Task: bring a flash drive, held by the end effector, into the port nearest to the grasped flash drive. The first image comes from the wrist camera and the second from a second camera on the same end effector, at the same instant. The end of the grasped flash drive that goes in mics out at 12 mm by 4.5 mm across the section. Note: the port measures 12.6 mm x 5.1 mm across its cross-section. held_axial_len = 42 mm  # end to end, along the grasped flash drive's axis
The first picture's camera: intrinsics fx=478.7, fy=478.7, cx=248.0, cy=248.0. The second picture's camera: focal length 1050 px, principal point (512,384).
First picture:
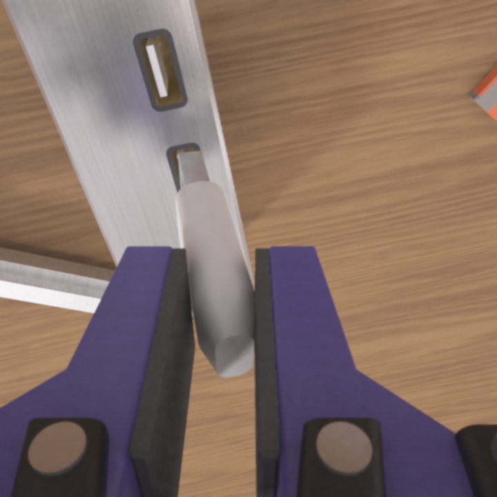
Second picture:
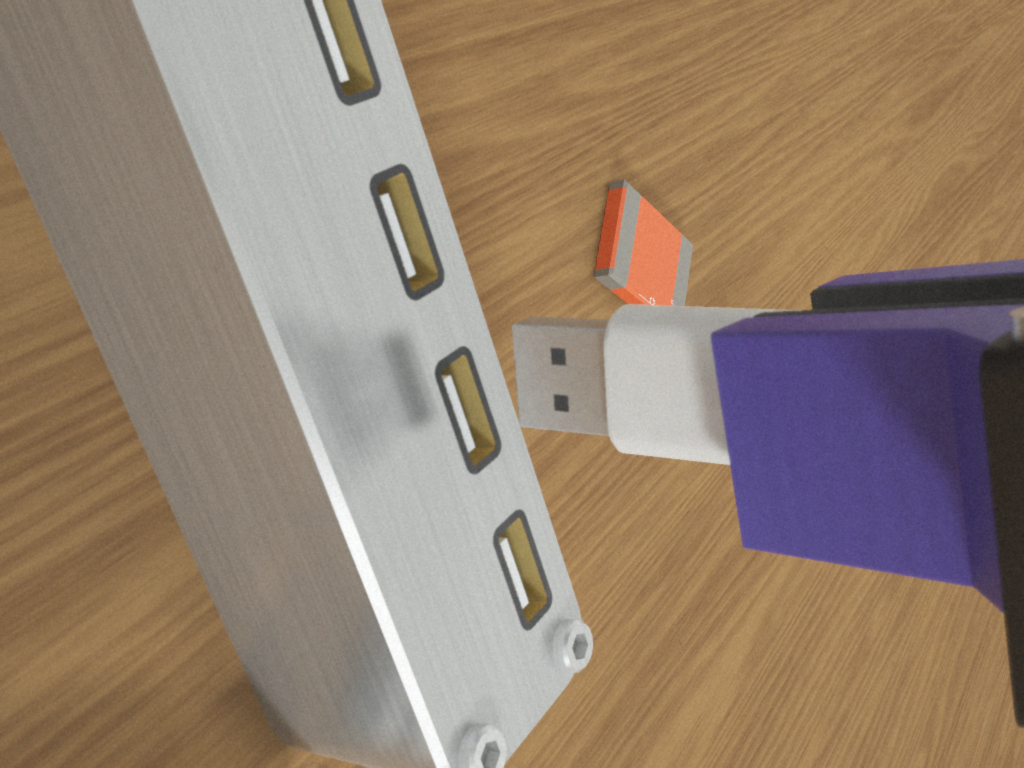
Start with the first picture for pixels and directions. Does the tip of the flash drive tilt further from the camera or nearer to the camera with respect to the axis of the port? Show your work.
Tip at (191,177)
30 mm back along its center line: (218,290)
If it were straight, that would be at (195,271)
The difference has a component of 22.8 px further from the camera
At about 5.16 px/mm, that's 22.8 / 5.16 = 4.4 mm
Its rear end leans asin(4.4 / 30) = 8° that way, so its tip points nearer to the camera
So: Nearer
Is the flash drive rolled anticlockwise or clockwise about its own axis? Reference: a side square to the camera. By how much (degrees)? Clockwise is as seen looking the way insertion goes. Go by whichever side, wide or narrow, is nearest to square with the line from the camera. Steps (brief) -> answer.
Across its tip, its midline runs from (179,178) to (202,176)
Square to the camera, that would run from (180,179) to (202,174)
So it's rolled about 8° clockwise
So: Clockwise, 8 deg
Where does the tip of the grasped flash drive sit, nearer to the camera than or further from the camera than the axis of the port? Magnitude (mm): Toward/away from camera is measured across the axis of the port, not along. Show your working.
The first picture: tip at (191,177), port at (189,175)
The second picture: tip at (524,371), port at (469,410)
Let g be the gap along the axis, d the offset away from the first picture's camera, and s the offset to the right in the first picture
s ≈ 0.3 mm
In the first picture it looks 0.3 mm out along the axis: 0.45 g + 0.89 d = 0.3
In the second picture it looks 6.4 mm out along the axis: 0.76 g + 0.14 d + 0.63 s = 6.4
Solving: g = 8.9 mm, d = -4.2 mm
So: Nearer, 4.2 mm
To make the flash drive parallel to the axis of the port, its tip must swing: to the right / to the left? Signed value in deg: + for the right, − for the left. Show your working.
Tip at (191,177)
30 mm back along its center line: (218,290)
If it were straight, that would be at (195,271)
The difference has a component of 23.0 px to the right
At about 6.68 px/mm, that's 23.0 / 6.68 = 3.4 mm
Its rear end leans asin(3.4 / 30) = 7° that way, so its tip points to the left
So: 7
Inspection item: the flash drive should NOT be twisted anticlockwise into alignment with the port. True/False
False
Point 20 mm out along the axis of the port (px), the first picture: (191,225)
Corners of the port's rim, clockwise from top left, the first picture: (170,151), (194,146), (207,198), (185,202)
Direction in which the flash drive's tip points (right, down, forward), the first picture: [-0.22, -0.68, 0.69]
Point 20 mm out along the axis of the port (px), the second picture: (610,404)
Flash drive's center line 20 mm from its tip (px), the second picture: (691,383)
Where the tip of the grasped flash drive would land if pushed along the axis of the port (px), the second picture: (464,375)
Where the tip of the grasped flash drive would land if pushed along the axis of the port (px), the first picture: (190,157)
